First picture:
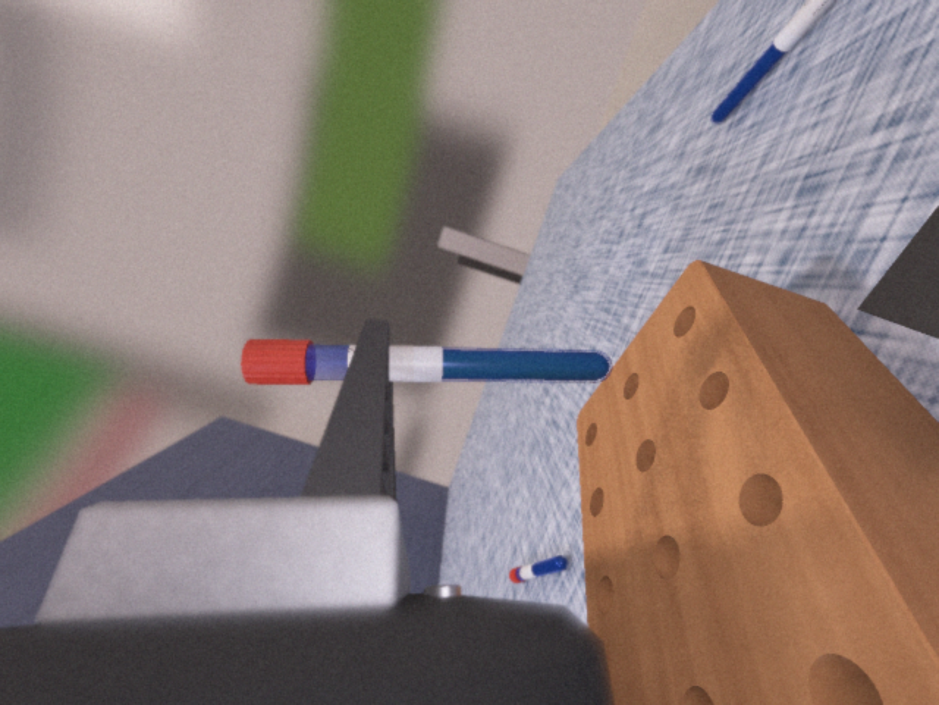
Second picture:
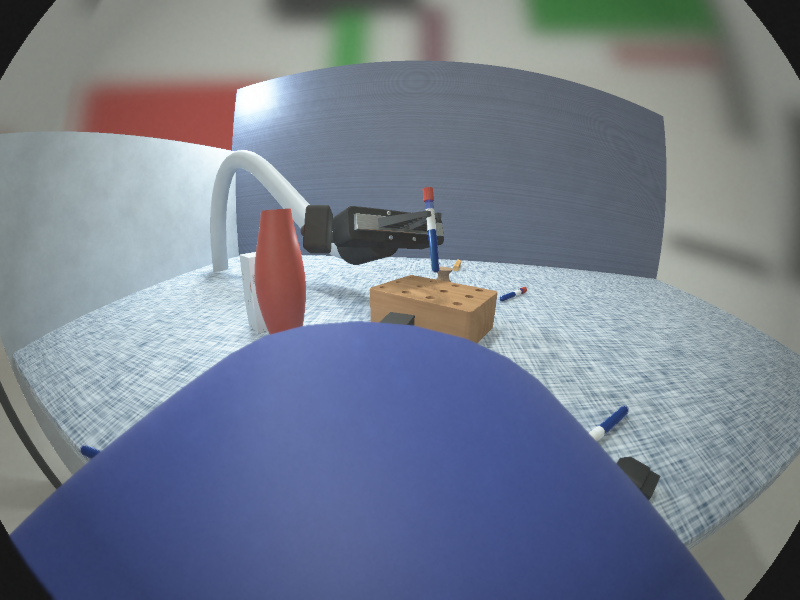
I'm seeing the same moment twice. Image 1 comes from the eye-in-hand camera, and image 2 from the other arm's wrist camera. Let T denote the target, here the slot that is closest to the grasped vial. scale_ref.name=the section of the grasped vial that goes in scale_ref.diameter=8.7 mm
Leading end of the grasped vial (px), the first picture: (610, 366)
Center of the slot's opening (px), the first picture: (713, 390)
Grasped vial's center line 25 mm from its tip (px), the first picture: (517, 365)
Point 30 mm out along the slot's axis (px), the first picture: (603, 353)
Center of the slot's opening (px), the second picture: (430, 297)
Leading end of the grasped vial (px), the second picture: (435, 273)
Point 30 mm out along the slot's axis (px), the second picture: (432, 269)
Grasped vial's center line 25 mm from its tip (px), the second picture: (433, 248)
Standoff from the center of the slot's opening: 25 mm
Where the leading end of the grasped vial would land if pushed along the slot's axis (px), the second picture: (434, 297)
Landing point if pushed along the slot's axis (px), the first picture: (699, 396)
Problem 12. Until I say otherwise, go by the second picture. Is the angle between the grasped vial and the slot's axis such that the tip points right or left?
Right
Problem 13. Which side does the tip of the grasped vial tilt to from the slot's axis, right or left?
Right
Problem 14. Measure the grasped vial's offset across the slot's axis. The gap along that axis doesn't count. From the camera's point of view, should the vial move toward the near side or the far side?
Toward the near side.
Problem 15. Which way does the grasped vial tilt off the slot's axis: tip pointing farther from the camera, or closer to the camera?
Closer
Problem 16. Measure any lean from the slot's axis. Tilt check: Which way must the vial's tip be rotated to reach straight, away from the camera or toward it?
The tip must be rotated 15.9° away from the camera.
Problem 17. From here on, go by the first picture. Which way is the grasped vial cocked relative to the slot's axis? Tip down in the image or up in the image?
Up
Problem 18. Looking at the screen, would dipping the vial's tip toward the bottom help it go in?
Yes
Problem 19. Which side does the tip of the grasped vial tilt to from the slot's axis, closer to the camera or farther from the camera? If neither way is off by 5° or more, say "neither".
Farther
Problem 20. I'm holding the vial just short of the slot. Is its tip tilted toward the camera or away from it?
Away from the camera.
